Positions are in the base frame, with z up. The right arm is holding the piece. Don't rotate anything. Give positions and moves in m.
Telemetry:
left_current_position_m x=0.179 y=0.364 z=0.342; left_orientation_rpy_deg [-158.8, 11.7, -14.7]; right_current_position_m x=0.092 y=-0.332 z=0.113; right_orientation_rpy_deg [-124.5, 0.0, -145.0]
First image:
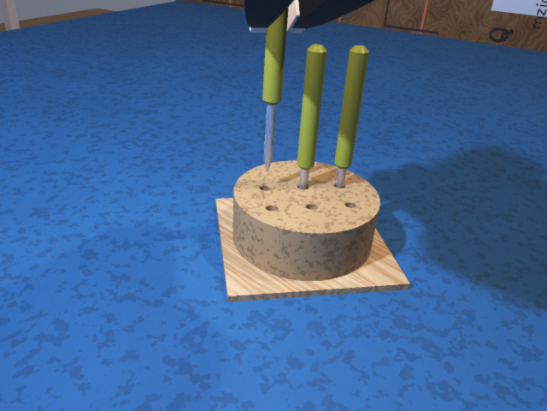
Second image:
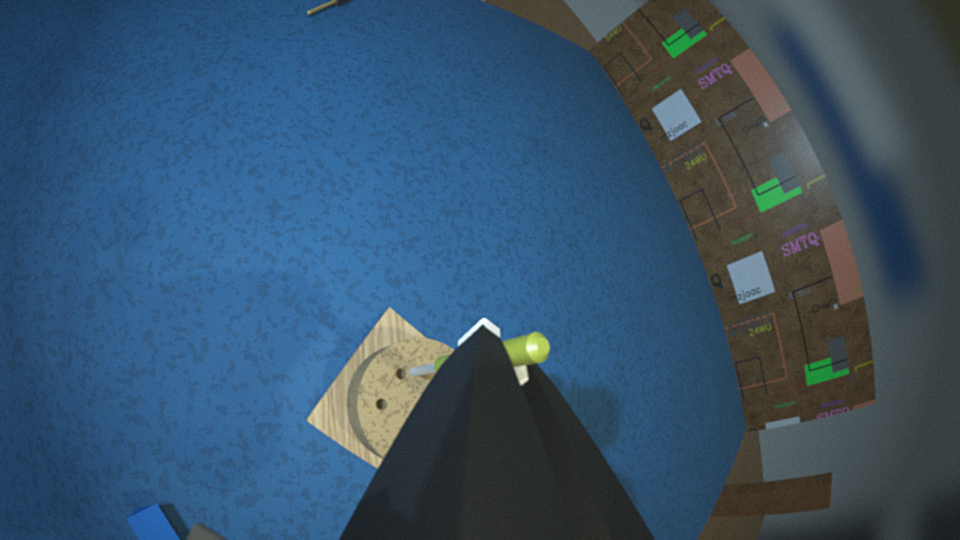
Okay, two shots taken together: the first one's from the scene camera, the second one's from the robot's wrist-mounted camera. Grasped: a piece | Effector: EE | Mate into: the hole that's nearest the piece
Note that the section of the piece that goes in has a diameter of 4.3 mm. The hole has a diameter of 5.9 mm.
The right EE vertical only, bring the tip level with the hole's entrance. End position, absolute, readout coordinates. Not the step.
x=0.092 y=-0.332 z=0.104
